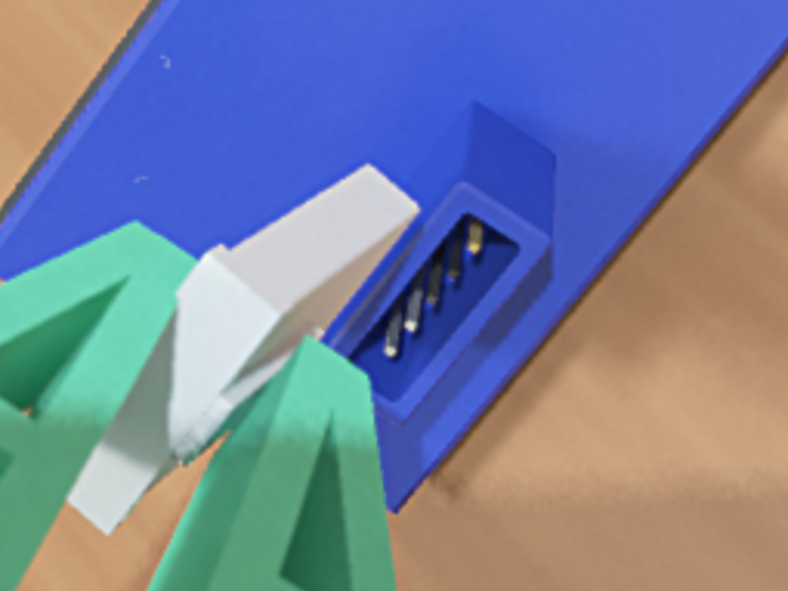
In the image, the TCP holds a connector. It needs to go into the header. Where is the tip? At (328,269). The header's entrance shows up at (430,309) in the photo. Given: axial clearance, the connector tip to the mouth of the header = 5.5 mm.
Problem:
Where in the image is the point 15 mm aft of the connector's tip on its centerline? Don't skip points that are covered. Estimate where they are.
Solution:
(249,328)

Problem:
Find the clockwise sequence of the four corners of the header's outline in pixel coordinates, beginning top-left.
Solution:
(466,209), (524,247), (395,405), (337,369)

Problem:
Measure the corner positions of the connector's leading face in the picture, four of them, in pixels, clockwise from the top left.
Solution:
(368,161), (422,207), (290,375), (237,330)

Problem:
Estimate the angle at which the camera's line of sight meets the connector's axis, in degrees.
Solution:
27

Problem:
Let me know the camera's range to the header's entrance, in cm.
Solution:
16.0 cm

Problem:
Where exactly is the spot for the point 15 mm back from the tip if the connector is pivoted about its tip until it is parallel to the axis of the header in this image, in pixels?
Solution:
(301,372)

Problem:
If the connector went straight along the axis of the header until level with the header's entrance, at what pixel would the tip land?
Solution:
(337,237)

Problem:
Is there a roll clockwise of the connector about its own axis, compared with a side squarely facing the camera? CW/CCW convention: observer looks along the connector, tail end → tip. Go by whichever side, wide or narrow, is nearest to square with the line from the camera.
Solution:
No

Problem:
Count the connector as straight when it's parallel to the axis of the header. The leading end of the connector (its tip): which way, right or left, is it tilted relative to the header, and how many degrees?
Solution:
Right, 16°

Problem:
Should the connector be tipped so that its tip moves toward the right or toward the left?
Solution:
Its tip should move toward the left.

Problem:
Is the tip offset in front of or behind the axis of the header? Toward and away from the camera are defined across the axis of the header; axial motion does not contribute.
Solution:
In front

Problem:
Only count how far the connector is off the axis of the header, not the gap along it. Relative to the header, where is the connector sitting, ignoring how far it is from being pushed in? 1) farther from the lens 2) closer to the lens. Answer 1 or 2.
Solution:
2

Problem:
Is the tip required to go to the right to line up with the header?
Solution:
Yes

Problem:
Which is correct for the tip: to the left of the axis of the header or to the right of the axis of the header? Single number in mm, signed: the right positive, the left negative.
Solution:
-8.5

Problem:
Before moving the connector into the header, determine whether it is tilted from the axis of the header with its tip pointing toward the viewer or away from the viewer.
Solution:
Away

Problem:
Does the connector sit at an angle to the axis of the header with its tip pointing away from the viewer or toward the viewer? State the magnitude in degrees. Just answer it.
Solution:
9° away

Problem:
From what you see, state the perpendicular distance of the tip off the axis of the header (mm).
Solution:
9.8
